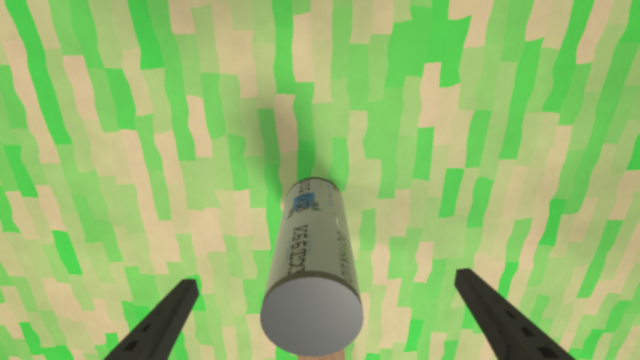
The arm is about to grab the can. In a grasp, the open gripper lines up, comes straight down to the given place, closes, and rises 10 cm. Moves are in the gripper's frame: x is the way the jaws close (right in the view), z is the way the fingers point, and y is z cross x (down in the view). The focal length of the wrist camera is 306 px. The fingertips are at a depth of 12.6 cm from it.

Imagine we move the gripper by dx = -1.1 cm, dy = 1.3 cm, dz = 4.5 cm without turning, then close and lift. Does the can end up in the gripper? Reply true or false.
false
